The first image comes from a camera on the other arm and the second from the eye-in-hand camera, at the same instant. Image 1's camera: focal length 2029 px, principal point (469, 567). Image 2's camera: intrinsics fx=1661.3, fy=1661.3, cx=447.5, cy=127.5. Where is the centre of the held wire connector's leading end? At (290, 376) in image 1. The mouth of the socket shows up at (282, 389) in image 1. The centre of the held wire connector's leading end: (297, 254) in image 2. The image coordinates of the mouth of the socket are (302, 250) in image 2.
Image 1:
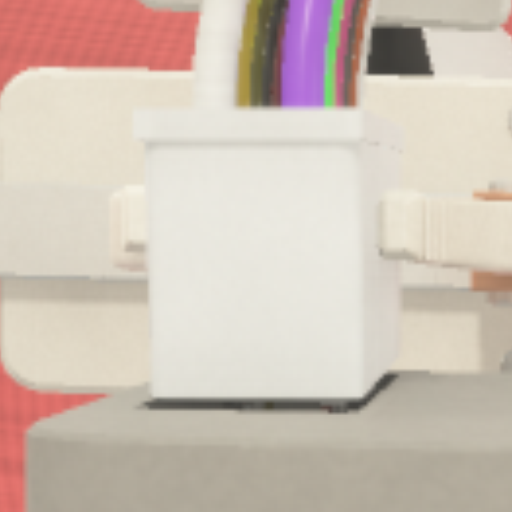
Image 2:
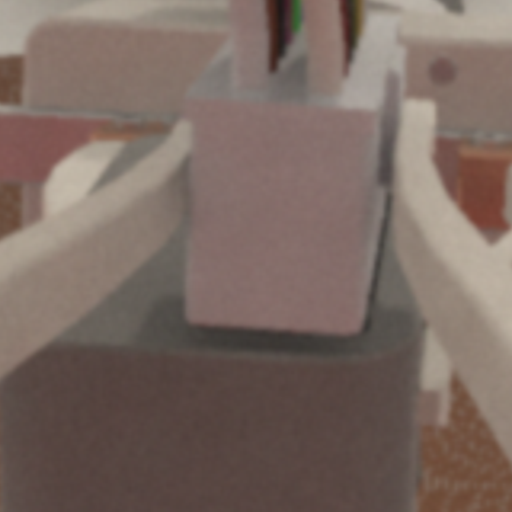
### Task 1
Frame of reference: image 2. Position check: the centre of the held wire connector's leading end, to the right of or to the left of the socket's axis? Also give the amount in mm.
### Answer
1 mm left

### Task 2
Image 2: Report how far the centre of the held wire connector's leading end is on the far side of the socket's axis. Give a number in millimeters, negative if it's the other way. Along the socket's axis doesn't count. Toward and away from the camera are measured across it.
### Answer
-3

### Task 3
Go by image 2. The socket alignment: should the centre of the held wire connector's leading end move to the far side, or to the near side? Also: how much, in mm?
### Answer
3 mm to the far side
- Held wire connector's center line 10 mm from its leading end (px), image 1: (288, 243)
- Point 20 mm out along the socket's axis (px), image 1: (283, 115)
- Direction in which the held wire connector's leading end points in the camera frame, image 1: [0.00, 0.98, 0.18]
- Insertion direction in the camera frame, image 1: [-0.02, 0.99, 0.16]
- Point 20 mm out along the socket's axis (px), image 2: (308, 42)
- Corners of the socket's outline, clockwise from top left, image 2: (251, 183), (392, 190), (368, 336), (187, 326)
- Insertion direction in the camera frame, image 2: [-0.05, 0.96, 0.27]
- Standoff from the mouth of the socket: 1 mm
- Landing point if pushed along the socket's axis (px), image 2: (296, 262)
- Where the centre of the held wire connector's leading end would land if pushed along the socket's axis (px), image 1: (290, 386)
